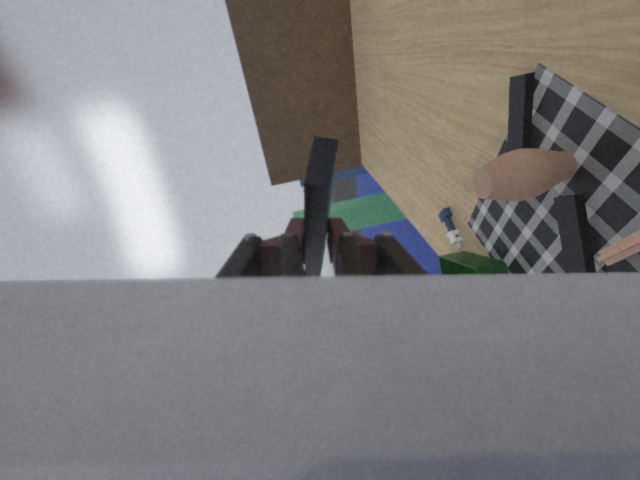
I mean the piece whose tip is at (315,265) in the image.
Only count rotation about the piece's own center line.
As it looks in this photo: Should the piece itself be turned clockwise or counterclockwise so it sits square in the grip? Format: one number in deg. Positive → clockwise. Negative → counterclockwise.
-11
